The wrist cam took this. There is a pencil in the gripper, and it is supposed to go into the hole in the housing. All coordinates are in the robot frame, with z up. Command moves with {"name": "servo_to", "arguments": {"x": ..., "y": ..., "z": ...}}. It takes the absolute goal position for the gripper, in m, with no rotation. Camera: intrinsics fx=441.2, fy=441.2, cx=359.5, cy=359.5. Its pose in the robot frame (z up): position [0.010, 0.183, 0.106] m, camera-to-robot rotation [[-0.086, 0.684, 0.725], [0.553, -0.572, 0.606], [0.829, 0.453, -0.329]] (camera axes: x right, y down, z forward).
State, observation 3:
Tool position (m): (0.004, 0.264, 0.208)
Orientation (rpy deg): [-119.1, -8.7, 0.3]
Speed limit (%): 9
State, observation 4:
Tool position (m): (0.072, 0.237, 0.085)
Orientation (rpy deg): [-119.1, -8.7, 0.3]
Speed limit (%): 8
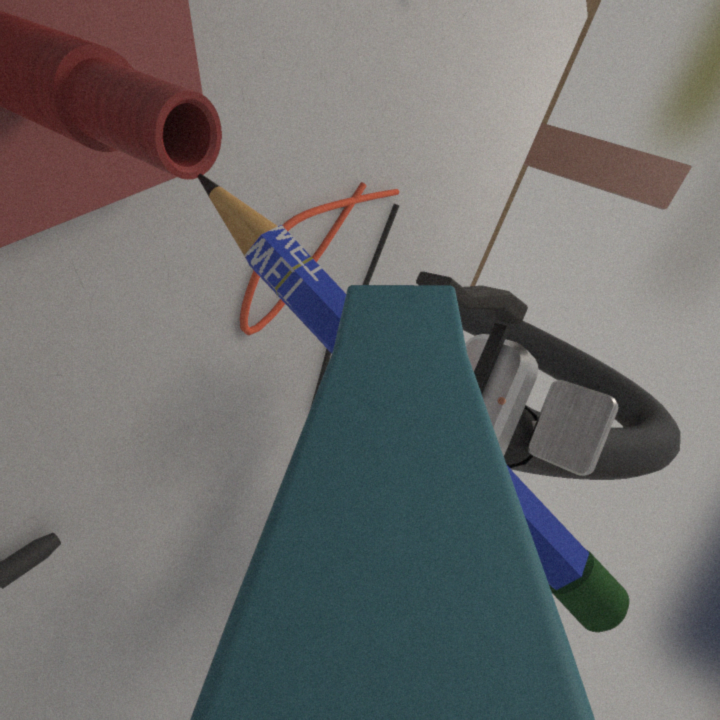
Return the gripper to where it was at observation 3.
{"name": "servo_to", "arguments": {"x": 0.004, "y": 0.264, "z": 0.208}}
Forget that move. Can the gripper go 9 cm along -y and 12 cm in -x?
{"name": "servo_to", "arguments": {"x": -0.048, "y": 0.147, "z": 0.085}}
